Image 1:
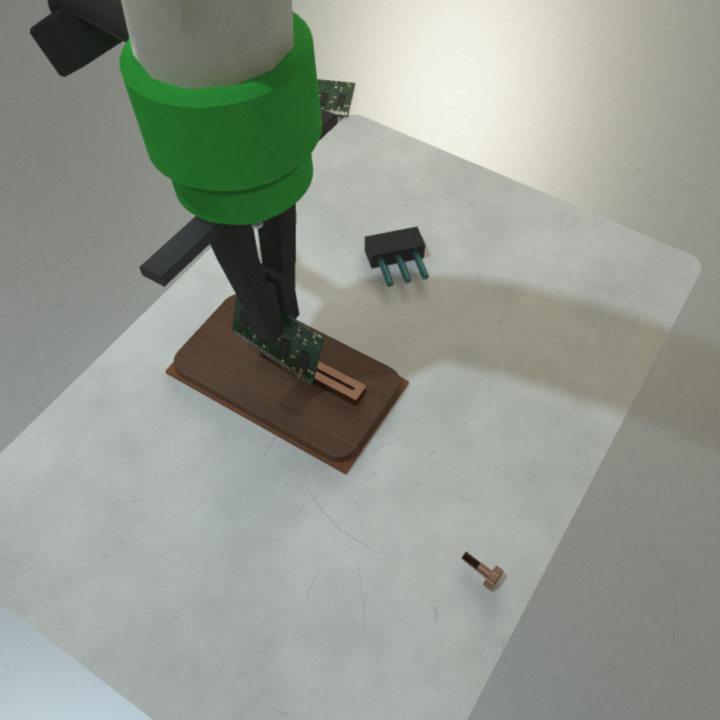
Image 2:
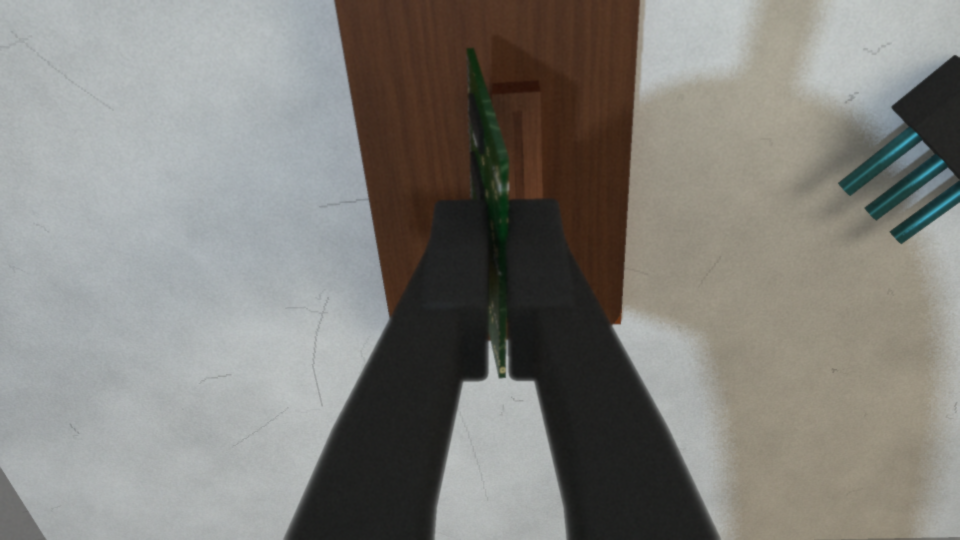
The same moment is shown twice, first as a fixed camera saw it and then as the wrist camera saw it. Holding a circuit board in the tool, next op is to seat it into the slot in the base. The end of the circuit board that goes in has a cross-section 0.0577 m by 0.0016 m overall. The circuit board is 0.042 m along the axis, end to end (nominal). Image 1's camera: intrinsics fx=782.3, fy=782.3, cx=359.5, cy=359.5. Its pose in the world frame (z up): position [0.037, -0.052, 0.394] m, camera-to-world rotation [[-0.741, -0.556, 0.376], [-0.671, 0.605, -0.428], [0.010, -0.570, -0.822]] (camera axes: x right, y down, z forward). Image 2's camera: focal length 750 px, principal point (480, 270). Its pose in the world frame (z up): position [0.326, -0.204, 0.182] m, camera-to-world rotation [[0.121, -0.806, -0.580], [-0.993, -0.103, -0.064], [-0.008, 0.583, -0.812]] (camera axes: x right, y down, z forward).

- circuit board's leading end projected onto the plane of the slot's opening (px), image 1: (272, 365)
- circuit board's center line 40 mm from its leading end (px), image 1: (279, 312)
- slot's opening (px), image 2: (520, 217)
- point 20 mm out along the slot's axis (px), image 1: (310, 346)
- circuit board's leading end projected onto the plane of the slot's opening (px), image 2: (473, 149)
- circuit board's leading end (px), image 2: (472, 162)
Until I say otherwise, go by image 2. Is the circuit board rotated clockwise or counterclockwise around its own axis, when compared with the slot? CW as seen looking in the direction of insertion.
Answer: clockwise
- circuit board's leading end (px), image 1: (271, 358)
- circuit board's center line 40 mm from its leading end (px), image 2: (501, 276)
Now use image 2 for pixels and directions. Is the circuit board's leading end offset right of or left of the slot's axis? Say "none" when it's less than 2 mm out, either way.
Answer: left
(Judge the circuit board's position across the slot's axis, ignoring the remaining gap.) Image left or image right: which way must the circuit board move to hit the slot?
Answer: Image right
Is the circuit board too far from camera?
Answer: No
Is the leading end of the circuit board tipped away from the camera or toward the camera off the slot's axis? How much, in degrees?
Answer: toward, 7 deg
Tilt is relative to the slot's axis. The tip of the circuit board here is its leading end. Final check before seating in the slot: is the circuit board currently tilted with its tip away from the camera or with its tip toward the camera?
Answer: It is tilted with its tip 7° toward the camera.
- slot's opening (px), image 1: (311, 367)
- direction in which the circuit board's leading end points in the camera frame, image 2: [-0.15, -0.66, 0.73]
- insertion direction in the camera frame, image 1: [-0.01, 0.57, 0.82]
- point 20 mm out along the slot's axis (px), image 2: (524, 261)
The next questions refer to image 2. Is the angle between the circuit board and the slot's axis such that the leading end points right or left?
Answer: left
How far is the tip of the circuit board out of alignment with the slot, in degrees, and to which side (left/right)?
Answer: 9 degrees, left
